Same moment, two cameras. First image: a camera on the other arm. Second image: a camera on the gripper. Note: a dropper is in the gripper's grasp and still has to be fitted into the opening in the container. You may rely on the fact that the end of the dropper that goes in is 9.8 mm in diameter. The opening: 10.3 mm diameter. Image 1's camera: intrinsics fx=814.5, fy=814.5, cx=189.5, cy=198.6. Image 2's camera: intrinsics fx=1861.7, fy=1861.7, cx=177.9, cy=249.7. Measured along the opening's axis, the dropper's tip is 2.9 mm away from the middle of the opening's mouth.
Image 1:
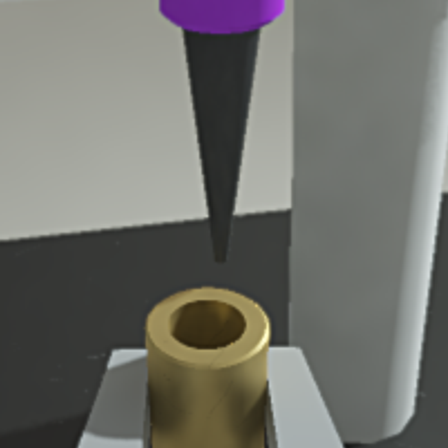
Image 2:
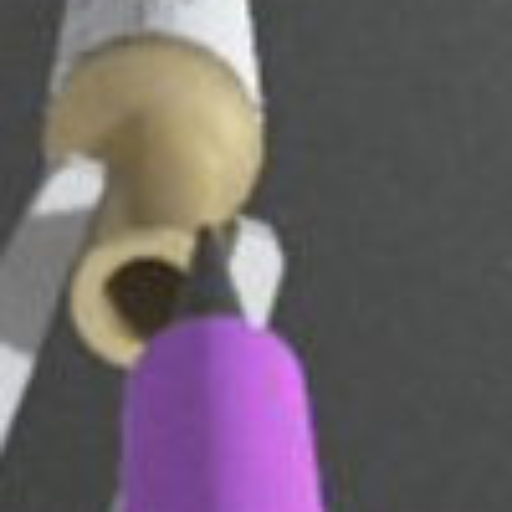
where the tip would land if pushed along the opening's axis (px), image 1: x=220, y=276
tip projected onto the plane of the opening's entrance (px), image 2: x=205, y=220
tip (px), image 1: x=220, y=259
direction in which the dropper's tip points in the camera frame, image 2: [0.00, -0.39, 0.92]
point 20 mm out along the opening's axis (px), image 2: x=145, y=388
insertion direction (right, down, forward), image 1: [0.02, 0.86, 0.51]
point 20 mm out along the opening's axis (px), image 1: x=205, y=191
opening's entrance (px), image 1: x=206, y=323
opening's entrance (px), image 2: x=148, y=300
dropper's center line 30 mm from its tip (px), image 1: x=221, y=55
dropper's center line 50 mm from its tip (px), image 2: x=217, y=481
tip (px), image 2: x=206, y=231
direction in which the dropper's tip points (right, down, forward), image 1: [0.02, 0.86, 0.51]

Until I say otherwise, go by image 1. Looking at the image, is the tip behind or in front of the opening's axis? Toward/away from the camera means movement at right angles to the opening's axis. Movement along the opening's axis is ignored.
behind

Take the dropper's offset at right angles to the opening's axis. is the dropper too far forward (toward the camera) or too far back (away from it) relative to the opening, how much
too far back, 11 mm

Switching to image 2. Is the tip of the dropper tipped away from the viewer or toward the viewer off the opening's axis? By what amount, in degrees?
0°

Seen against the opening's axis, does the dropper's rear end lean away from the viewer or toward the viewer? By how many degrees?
0°
